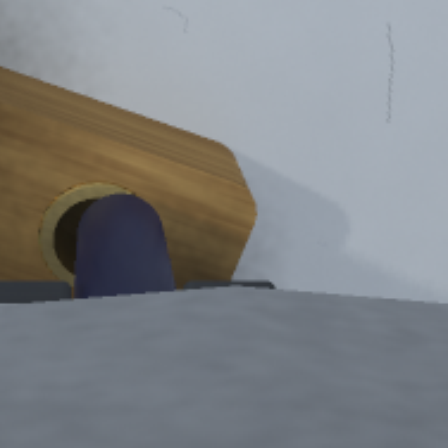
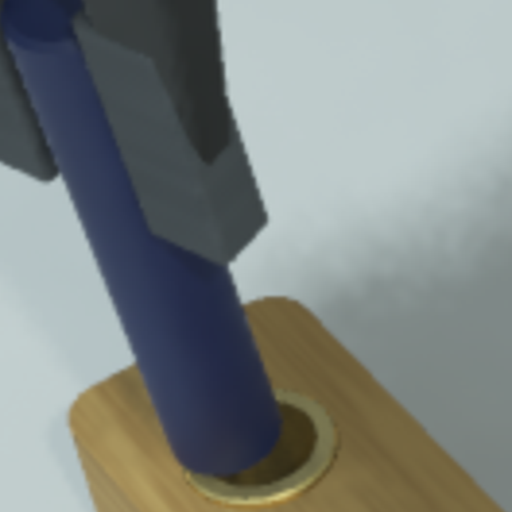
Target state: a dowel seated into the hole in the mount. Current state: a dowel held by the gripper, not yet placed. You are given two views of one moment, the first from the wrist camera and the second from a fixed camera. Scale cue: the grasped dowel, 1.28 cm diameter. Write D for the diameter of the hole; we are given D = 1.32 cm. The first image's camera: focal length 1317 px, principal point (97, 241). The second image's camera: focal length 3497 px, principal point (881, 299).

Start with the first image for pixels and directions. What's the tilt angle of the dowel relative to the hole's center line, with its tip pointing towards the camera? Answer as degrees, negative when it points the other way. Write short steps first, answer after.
If it were straight, the dowel would be seen about 19° from end-on
It's seen about 13° from end-on
Its rear end leans 19 - 13 = 6° nearer to the camera, so its tip points further from the camera
So: -6
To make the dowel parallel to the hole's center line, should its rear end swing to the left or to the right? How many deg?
right, 1 degree
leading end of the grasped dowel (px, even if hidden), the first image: (120, 234)
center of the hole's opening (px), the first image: (97, 240)
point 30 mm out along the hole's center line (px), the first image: (102, 317)
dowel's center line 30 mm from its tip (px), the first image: (124, 289)
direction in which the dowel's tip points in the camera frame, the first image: [0.00, -0.24, 0.97]
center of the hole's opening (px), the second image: (258, 443)
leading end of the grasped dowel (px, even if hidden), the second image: (227, 434)
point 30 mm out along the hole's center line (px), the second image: (209, 253)
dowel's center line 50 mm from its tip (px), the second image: (115, 139)
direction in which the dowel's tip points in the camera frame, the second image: [0.08, 0.63, 0.77]
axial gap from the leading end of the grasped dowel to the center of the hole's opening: 0.7 mm
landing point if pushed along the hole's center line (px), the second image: (228, 439)
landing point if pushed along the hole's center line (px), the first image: (120, 232)
